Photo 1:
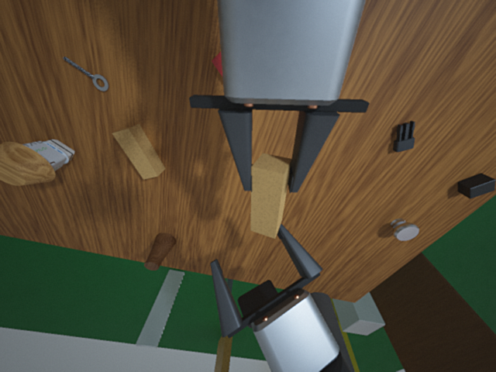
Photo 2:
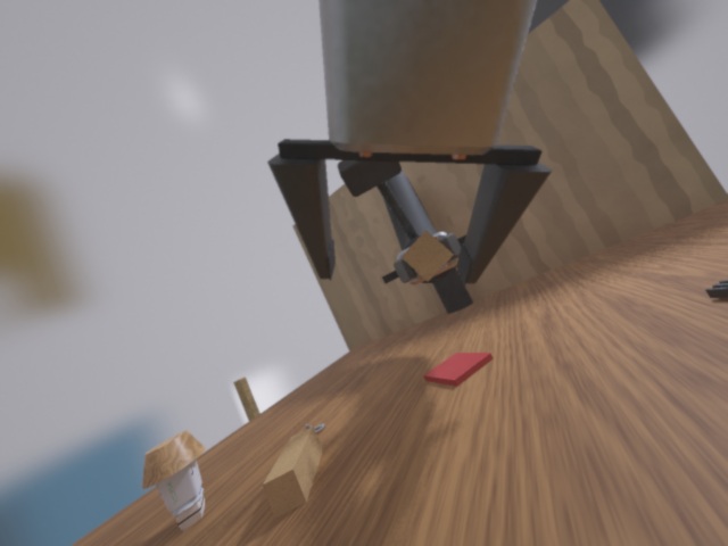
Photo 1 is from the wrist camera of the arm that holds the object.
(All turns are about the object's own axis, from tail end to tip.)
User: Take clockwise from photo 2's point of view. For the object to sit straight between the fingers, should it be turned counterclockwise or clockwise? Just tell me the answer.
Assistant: clockwise
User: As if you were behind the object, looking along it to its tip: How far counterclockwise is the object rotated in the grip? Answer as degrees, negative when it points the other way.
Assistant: -20
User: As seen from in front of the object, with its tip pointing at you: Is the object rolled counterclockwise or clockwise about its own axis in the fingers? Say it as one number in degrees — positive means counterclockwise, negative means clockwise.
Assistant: +20
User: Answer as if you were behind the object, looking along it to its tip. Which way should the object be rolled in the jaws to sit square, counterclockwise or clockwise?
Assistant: counterclockwise
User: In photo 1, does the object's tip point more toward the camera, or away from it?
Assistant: away
